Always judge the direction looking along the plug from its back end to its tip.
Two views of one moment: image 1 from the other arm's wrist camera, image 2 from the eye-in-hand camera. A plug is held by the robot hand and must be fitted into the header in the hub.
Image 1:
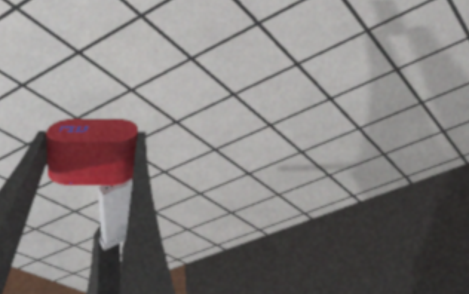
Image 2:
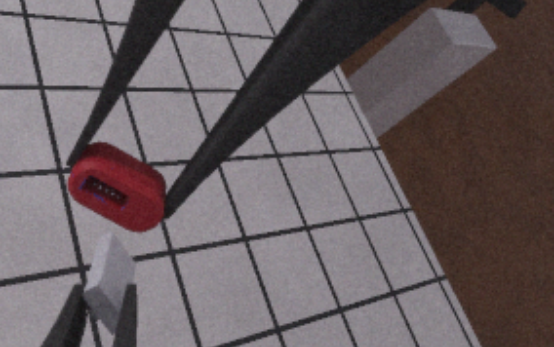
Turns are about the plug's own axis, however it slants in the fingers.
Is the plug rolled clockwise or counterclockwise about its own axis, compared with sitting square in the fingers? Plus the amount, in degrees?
counterclockwise, 30°

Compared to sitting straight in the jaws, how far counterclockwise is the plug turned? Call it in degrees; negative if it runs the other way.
30
